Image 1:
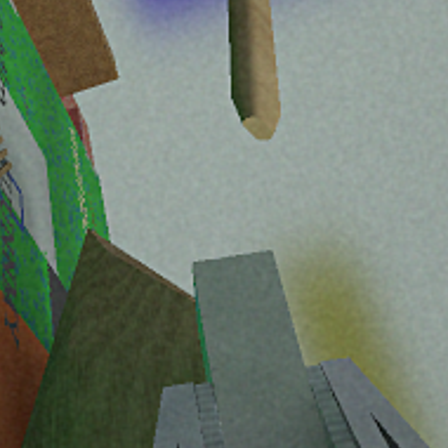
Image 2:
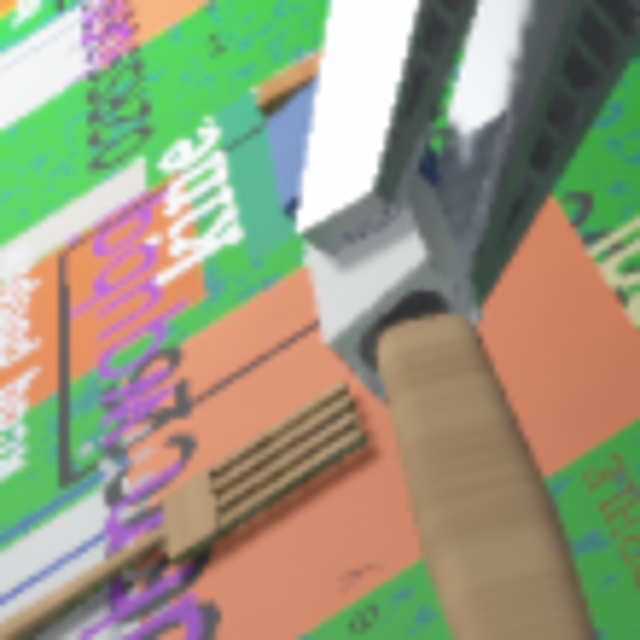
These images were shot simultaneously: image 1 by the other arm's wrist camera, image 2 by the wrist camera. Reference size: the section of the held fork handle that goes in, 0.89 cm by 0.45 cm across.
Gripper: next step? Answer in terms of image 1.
Tilt the held fork handle's back end 10.2 deg to the left and 3.1 deg away from the viewer, pivoting on its leading end. Turn it 31.0 deg anticlockwise, as seen from its back end. Shift the held fork handle 7.9 mm to the left and 4.0 mm away from the viewer. Then slide it straight in.
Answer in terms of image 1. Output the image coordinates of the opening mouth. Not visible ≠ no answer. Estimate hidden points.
[232, 287]
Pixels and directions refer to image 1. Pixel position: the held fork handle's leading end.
[258, 129]
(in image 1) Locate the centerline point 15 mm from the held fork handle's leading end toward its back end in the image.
[252, 47]
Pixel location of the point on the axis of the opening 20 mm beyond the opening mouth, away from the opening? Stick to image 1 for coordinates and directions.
[204, 156]
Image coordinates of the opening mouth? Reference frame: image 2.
[405, 332]
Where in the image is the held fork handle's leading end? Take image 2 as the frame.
[423, 333]
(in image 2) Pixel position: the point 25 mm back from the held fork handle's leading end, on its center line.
[454, 424]
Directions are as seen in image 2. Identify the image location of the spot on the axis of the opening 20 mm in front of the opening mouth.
[435, 431]
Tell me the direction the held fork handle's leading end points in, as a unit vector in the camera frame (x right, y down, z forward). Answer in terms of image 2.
[-0.08, -0.02, 1.00]
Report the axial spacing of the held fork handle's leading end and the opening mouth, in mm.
18.9
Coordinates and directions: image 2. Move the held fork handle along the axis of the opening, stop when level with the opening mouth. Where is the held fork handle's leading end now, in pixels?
[396, 248]
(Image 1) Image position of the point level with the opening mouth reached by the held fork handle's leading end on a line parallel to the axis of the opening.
[296, 252]
